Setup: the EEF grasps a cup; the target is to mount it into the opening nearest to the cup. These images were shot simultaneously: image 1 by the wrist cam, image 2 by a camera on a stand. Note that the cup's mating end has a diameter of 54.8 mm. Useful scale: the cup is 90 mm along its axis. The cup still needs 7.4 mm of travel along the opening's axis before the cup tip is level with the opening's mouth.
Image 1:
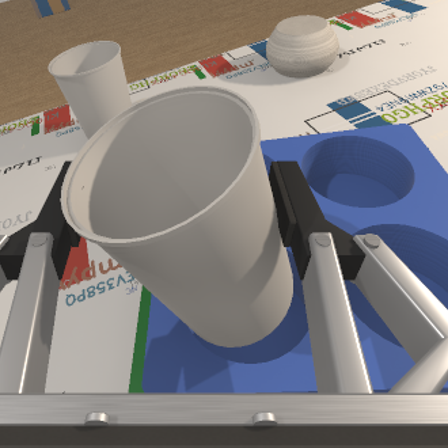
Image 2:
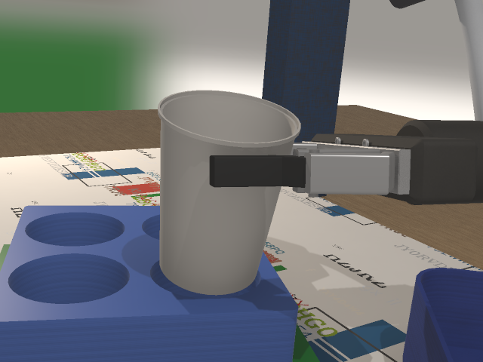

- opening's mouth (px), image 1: (245, 291)
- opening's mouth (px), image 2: (205, 273)
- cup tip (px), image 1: (233, 283)
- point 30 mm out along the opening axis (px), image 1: (239, 253)
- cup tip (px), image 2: (208, 264)
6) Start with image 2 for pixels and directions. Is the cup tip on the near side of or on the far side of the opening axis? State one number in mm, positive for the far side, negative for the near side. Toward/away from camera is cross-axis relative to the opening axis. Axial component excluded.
-4.6
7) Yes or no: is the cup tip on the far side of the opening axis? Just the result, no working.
no
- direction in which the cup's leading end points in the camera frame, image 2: [-0.14, 0.89, 0.44]
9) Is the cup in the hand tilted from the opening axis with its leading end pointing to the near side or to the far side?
far side
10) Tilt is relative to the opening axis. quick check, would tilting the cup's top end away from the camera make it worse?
no
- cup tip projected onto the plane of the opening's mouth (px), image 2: (207, 276)
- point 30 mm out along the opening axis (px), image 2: (209, 223)
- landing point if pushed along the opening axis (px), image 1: (235, 292)
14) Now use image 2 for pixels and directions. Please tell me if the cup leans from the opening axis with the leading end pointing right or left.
left
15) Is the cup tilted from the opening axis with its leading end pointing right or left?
left
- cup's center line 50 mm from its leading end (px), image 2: (219, 185)
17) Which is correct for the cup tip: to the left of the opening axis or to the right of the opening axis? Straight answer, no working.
right
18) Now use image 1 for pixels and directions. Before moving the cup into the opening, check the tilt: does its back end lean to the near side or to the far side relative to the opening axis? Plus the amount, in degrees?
near side, 1°
